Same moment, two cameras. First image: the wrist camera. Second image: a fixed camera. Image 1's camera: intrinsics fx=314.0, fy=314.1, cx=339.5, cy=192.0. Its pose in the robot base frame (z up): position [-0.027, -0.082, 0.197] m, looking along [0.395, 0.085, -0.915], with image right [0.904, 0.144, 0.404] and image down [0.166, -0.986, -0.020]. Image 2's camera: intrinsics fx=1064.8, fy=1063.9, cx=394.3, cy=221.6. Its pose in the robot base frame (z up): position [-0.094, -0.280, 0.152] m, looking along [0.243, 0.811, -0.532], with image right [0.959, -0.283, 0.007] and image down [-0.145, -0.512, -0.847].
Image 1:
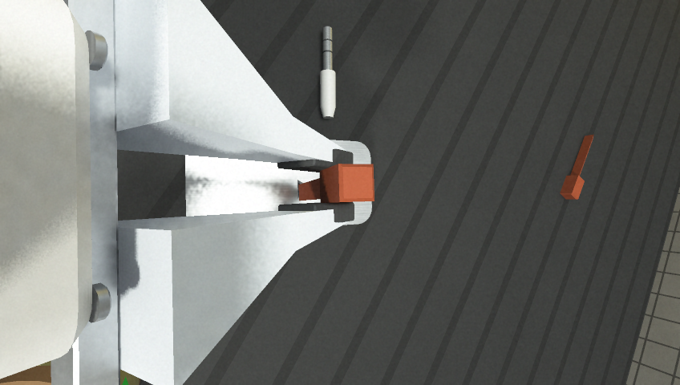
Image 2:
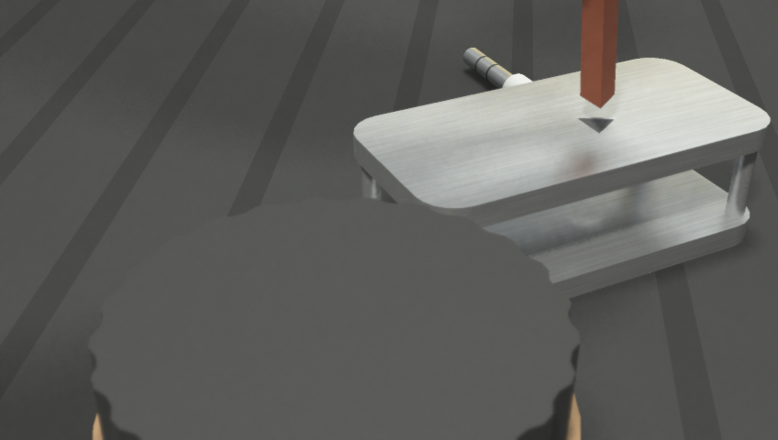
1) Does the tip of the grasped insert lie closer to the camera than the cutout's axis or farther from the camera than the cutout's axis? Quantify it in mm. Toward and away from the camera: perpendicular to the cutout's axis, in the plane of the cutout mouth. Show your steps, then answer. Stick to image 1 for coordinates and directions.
Image 1: tip at (303, 192), cutout at (302, 188)
Image 2: tip at (598, 100), cutout at (596, 122)
Let g be the gap along the axis, d the offset away from image 1's camera, and s the offset downward in image 1
s ≈ 2.0 mm
In image 1 it looks 0.0 mm out along the axis: 0.3 g + 0.96 d - 0.02 s = 0.0
In image 2 it looks 5.3 mm out along the axis: 0.9 g + 0.3 d - 0.32 s = 5.3
Solving: g = 7.4 mm, d = -2.3 mm
Answer: 2.3 mm closer
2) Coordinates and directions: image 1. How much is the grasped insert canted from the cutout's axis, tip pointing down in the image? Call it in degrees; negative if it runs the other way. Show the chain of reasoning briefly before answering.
Tip at (303, 192)
50 mm back along its center line: (333, 187)
If it were straight, that would be at (343, 189)
The difference has a component of 3.7 px up in the image
At about 2.73 px/mm, that's 3.7 / 2.73 = 1.4 mm
Its back end leans asin(1.4 / 50) = 2° that way, so its tip points down in the image
Answer: 2
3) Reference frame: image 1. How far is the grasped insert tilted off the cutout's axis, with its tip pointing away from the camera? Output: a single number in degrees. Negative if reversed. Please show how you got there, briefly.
Tip at (303, 192)
50 mm back along its center line: (333, 187)
If it were straight, that would be at (343, 189)
The difference has a component of 9.8 px closer to the camera
At about 2.5 px/mm, that's 9.8 / 2.5 = 3.9 mm
Its back end leans asin(3.9 / 50) = 4° that way, so its tip points farther from the camera
Answer: 4
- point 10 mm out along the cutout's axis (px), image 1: (308, 188)
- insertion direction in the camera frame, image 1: [-0.40, 0.02, 0.91]
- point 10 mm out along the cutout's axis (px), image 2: (601, 85)
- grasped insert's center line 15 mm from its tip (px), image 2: (600, 42)
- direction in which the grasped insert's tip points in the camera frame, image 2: [0.07, 0.84, 0.54]
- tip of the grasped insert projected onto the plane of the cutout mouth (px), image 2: (595, 127)
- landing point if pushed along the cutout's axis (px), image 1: (299, 192)
